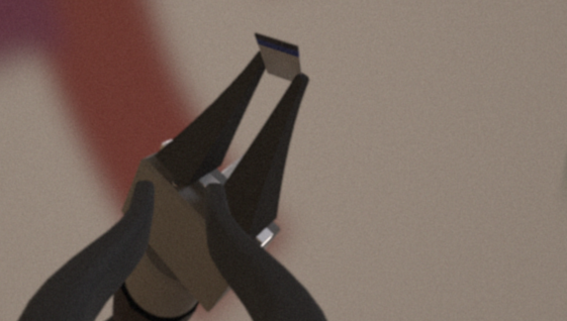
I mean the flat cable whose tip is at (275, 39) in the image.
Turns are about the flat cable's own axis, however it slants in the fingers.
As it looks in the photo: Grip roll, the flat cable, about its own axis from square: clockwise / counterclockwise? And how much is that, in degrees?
counterclockwise, 16 degrees
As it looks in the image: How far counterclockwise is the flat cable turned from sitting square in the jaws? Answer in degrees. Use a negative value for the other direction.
16
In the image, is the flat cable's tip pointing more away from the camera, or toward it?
toward
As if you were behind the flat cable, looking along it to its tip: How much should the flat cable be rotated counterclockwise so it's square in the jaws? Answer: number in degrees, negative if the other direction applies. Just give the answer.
16
